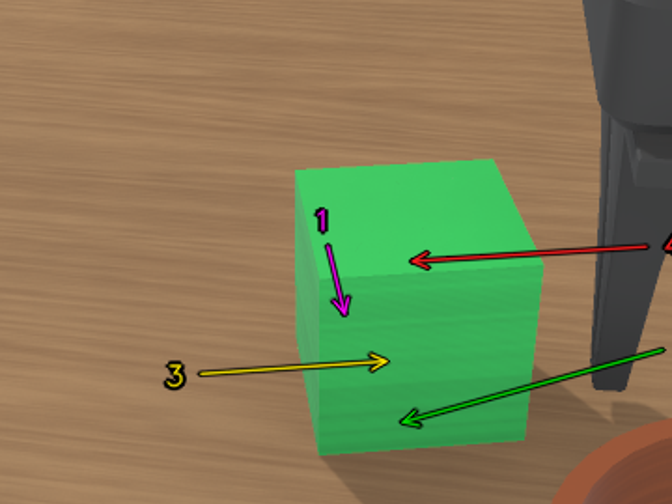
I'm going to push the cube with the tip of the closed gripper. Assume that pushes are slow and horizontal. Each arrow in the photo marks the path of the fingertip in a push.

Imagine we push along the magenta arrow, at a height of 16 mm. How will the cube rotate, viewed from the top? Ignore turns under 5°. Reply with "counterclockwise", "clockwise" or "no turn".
counterclockwise
